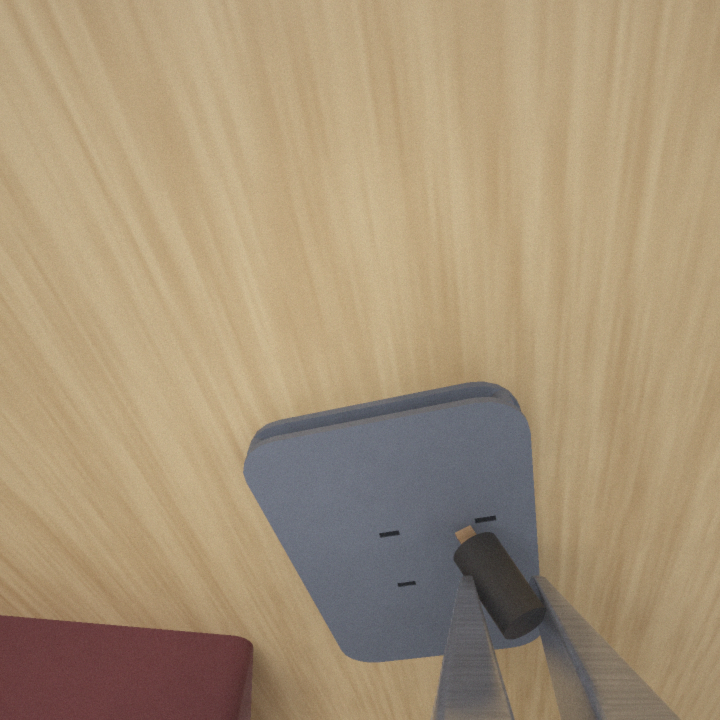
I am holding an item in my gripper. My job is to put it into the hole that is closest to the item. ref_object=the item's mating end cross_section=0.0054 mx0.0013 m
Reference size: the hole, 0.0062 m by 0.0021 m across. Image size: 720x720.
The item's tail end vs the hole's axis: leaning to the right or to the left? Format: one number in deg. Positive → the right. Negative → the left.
20

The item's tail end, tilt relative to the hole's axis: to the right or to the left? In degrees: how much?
20° right

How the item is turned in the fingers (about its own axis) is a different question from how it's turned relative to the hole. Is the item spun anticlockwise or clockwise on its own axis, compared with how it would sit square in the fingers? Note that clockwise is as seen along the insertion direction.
Anticlockwise

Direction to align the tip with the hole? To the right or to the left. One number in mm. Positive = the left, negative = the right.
-8

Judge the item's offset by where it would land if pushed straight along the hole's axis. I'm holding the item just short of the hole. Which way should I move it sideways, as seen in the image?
Right.

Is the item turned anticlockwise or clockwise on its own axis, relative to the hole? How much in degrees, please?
1° anticlockwise
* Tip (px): (462, 530)
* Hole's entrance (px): (485, 519)
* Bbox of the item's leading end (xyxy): [454, 524, 470, 535]
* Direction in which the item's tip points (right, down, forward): [-0.33, -0.45, 0.83]
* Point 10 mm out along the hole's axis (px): (493, 548)
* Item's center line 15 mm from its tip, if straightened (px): (473, 576)
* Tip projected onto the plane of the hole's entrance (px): (461, 522)
